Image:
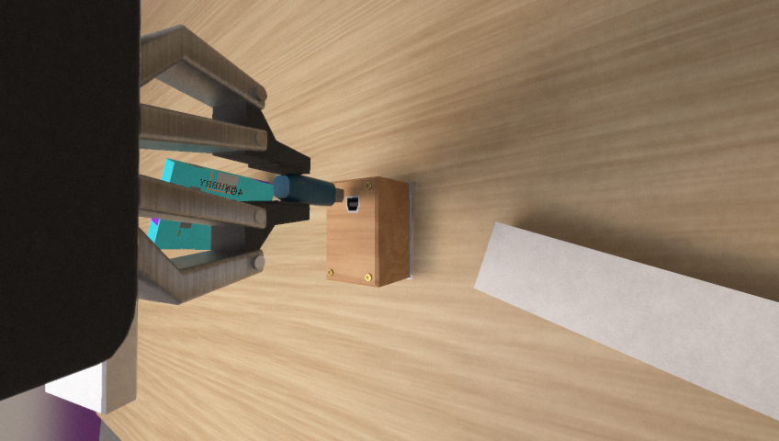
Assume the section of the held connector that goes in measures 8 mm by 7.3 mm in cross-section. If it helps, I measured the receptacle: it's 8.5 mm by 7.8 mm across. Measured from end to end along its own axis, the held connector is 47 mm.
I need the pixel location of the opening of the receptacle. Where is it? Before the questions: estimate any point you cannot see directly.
(352, 204)

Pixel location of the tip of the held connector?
(338, 196)

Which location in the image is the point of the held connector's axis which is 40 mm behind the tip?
(292, 188)

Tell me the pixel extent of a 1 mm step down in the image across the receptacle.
1.7

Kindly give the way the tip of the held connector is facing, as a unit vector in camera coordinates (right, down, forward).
[0.33, 0.00, 0.95]

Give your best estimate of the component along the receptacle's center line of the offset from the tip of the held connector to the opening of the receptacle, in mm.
9.7 mm

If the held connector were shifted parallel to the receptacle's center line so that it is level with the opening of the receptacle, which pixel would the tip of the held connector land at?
(349, 197)

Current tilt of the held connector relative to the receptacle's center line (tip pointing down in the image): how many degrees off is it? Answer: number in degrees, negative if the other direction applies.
+1

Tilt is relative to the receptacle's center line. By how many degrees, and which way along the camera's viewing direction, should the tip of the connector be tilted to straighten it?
14° toward the camera

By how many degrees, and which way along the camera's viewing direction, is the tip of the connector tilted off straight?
14° away from the camera

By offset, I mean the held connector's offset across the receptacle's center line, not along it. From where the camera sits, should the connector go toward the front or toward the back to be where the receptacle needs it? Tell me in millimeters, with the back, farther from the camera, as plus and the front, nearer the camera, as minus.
-3.1 mm

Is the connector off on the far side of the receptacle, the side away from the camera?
Yes

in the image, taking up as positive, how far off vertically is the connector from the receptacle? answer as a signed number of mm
+3.9 mm

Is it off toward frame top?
Yes

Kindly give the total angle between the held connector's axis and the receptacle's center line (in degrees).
14 degrees
